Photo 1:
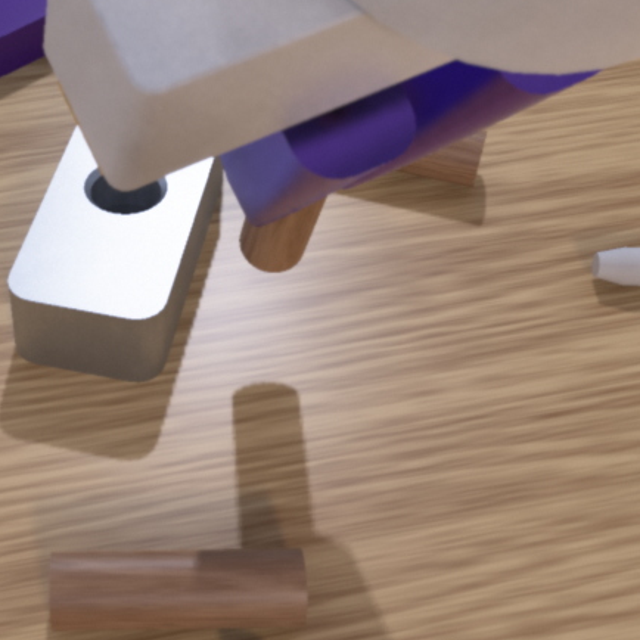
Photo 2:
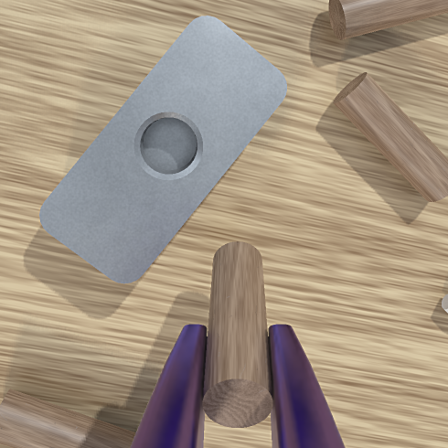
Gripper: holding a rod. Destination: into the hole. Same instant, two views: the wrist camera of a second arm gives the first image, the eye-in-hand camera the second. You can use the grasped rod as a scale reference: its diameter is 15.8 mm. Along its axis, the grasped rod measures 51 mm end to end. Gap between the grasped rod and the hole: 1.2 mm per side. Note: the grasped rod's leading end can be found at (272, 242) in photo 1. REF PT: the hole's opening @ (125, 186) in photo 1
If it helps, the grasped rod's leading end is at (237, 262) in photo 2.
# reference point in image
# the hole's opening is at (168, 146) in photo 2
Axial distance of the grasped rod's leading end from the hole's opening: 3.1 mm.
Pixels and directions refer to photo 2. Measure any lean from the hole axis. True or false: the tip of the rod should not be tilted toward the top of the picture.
True
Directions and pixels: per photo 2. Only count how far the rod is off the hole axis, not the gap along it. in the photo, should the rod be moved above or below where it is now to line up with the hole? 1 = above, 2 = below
1
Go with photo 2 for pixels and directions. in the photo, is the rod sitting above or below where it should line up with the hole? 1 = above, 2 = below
2
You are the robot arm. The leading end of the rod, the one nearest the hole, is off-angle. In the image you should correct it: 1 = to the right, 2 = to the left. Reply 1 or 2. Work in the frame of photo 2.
2
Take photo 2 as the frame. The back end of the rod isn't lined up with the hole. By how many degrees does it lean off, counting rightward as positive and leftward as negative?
-6°
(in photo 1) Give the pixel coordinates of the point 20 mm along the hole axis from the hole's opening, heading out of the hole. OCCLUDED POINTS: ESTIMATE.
(124, 123)
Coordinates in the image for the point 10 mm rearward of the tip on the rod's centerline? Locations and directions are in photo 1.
(278, 224)
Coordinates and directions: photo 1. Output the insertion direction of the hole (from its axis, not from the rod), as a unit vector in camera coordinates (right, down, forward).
[0.02, 0.69, 0.72]
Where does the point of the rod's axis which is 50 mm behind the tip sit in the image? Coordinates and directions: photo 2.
(237, 401)
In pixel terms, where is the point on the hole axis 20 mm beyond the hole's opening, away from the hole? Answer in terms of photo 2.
(166, 150)
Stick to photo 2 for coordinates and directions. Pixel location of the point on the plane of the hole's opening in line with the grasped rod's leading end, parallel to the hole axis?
(236, 259)
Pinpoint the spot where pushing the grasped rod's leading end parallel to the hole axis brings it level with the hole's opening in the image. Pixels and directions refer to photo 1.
(271, 252)
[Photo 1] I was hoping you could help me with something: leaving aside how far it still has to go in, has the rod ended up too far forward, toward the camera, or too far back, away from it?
forward
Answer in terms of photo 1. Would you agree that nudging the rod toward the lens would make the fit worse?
Yes
